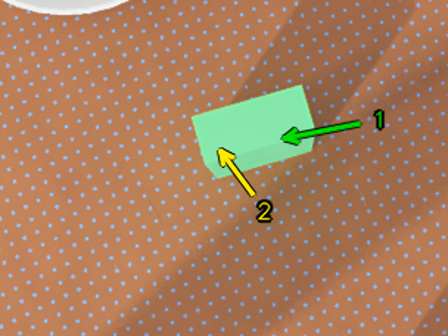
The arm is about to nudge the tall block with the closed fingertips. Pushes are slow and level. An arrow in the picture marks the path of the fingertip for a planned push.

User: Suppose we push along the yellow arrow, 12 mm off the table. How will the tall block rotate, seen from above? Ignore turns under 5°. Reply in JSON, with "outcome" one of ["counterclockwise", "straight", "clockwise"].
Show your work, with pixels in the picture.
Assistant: The push goes from [252, 194] to [220, 151].
In the picture, it goes mostly up.
The center of mass is at [256, 135]. Projected to the push's height, it's at [258, 142].
The push's line passes left of the center of mass.
Pushing up, left of the center of mass, turns it clockwise.
Answer: {"outcome": "clockwise"}
